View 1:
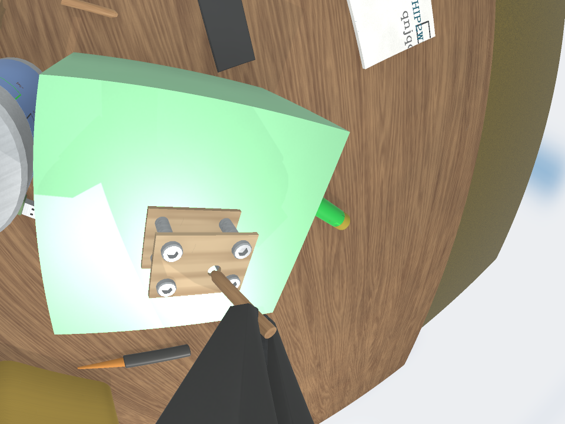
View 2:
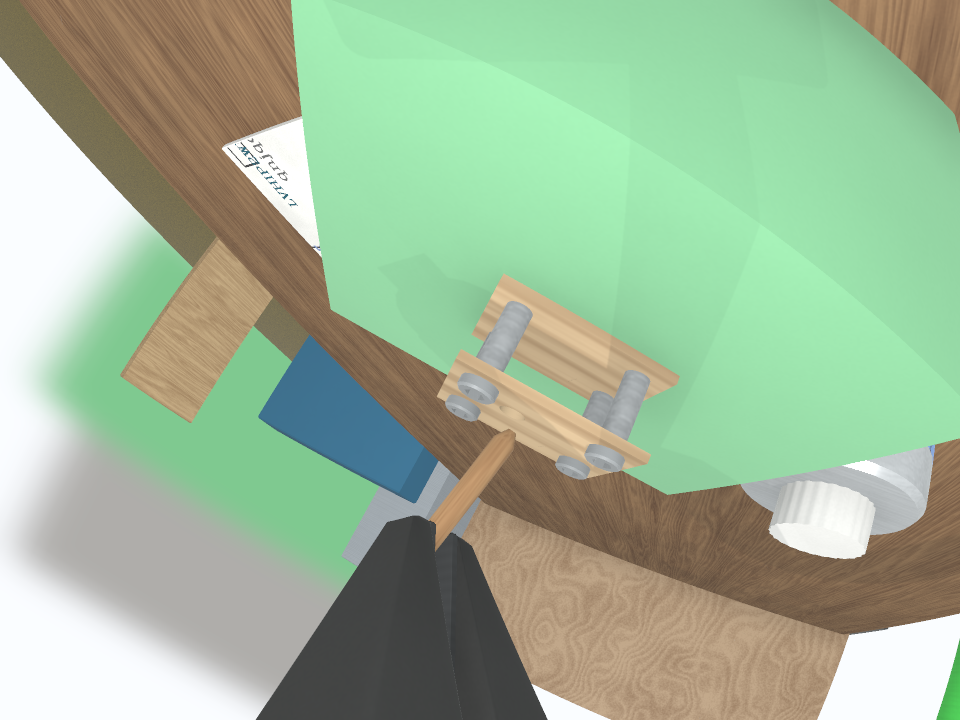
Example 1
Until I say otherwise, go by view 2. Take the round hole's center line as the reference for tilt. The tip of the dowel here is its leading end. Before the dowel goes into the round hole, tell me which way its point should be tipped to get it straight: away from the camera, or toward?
Away
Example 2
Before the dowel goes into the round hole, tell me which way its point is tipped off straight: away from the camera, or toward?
Toward
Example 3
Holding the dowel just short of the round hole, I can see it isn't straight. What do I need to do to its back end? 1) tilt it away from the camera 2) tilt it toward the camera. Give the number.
2
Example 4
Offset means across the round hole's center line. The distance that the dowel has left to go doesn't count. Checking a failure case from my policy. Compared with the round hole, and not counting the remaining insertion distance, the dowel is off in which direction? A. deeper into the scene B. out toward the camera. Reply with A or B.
A
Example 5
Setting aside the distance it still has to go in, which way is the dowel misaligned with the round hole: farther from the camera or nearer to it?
Farther
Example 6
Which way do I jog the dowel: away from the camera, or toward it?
toward
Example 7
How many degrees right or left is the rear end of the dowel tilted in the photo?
10° left.
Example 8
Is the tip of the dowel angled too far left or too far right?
Too far right
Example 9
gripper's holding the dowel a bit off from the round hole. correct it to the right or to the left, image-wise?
to the left
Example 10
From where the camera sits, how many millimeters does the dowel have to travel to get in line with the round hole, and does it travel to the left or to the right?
1.4 mm, to the left
